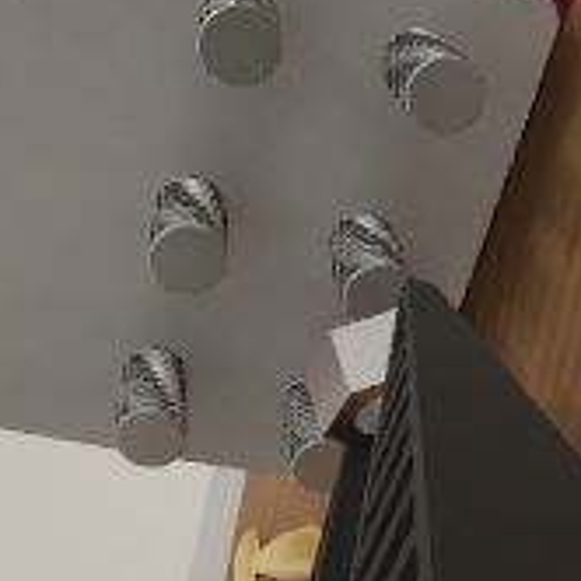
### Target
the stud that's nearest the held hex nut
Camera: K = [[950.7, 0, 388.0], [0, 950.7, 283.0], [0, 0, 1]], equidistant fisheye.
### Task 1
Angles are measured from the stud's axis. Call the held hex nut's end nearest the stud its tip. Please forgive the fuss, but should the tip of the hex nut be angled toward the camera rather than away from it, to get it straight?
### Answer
No

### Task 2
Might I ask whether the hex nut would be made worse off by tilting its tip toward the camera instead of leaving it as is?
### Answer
Yes

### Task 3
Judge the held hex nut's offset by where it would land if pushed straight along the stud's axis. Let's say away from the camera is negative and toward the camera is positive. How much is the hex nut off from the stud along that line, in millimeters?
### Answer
-2.9 mm
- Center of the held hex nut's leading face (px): (376, 350)
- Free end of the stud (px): (380, 298)
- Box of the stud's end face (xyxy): [342, 263, 417, 332]
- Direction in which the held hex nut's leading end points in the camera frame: [-0.31, -0.78, 0.55]
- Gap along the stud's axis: 9.0 mm
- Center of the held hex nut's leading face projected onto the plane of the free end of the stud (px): (367, 320)
